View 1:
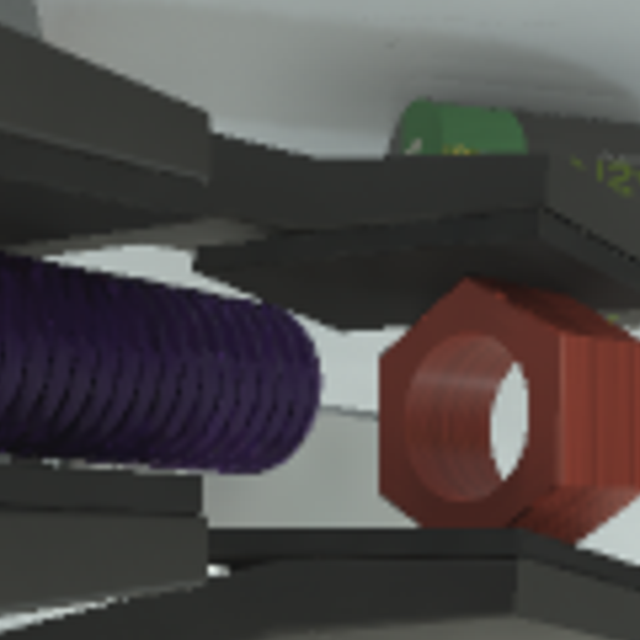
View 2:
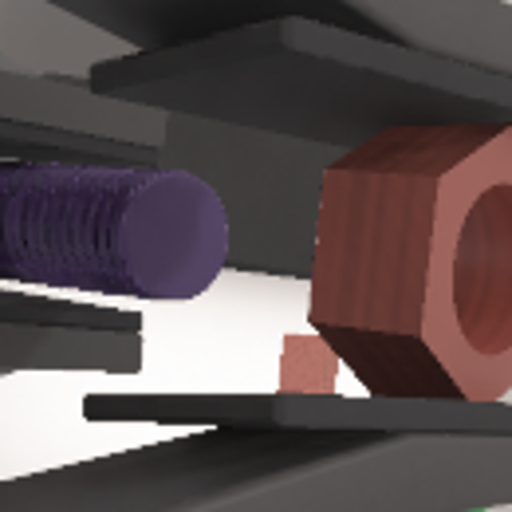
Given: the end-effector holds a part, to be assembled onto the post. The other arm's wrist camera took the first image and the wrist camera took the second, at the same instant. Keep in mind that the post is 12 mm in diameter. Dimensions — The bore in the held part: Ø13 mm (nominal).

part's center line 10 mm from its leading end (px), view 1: (550, 425)
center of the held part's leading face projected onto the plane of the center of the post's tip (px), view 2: (181, 238)
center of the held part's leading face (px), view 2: (387, 258)
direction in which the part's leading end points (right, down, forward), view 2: [-0.87, -0.15, 0.46]
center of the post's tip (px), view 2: (178, 237)
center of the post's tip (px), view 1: (254, 389)
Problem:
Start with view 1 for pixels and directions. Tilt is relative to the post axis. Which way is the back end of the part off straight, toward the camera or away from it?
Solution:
Toward the camera, by 11.1°.
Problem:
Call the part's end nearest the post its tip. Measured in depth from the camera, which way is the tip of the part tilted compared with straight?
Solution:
Away from the camera
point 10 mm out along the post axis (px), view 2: (251, 244)
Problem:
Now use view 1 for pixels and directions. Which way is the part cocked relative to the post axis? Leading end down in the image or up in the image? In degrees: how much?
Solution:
2.0° down
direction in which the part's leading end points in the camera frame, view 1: [-0.78, -0.01, -0.63]
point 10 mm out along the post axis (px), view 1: (339, 401)
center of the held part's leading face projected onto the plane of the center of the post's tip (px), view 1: (257, 388)
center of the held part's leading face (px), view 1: (464, 417)
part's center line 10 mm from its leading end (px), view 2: (496, 270)
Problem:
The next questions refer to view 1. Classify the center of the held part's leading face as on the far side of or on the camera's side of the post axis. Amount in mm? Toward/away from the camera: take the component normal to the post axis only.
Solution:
0.2 mm to the camera's side
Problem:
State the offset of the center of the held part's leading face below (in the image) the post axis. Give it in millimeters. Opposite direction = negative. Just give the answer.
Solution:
-0.1
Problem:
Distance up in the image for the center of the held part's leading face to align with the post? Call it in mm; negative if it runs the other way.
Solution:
-0.1
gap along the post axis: 26.3 mm
